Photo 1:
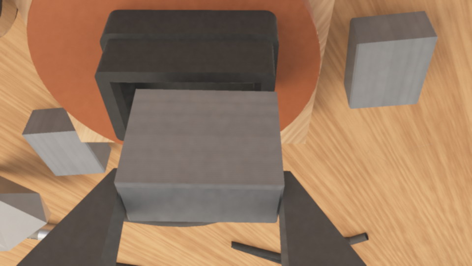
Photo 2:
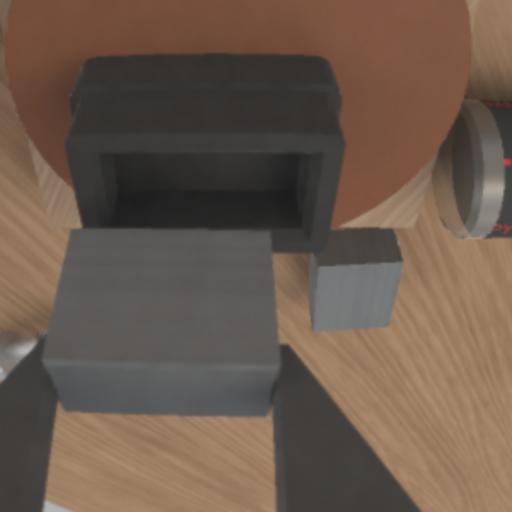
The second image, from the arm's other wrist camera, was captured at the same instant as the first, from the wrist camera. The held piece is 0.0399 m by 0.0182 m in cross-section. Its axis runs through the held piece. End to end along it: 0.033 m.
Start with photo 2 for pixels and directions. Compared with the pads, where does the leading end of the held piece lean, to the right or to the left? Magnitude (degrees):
0 degrees
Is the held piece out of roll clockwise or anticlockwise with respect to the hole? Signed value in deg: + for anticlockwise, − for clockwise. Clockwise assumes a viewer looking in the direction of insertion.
-1
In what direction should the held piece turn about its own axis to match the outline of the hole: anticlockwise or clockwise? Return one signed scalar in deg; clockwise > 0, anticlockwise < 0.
-1
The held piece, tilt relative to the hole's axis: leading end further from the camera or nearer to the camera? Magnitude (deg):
0 degrees
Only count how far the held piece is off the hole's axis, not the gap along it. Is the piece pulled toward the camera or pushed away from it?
pushed
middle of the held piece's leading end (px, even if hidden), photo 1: [207, 110]
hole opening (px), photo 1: [189, 110]
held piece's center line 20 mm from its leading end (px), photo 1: [204, 164]
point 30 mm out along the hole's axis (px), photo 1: [180, 187]
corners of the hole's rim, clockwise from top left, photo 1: [117, 86], [254, 87], [252, 131], [131, 130]
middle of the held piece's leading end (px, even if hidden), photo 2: [171, 257]
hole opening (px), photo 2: [205, 198]
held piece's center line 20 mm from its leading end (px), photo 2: [165, 335]
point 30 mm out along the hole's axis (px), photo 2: [203, 313]
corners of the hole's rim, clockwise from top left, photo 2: [97, 160], [313, 159], [302, 234], [110, 235]
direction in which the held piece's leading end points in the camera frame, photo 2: [0.01, -0.77, 0.64]
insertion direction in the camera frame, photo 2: [0.00, -0.77, 0.64]
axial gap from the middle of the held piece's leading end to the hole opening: 8 mm
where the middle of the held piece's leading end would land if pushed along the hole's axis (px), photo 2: [173, 229]
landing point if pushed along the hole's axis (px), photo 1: [209, 90]
